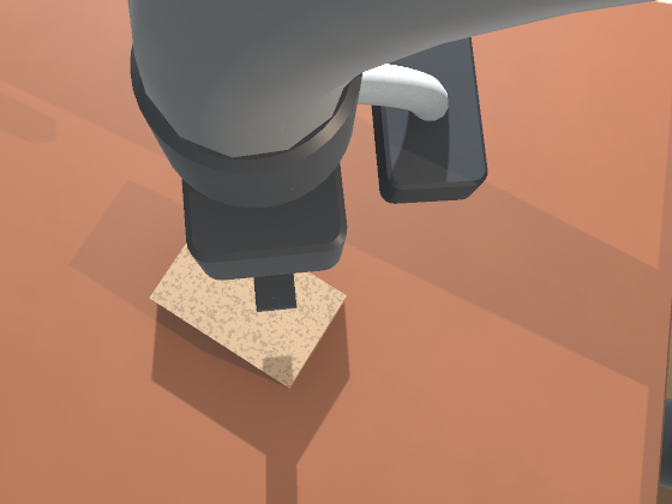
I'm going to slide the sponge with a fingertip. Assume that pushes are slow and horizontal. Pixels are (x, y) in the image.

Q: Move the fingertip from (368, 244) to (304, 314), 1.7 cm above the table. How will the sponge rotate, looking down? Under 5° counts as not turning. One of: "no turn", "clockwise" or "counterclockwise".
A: clockwise
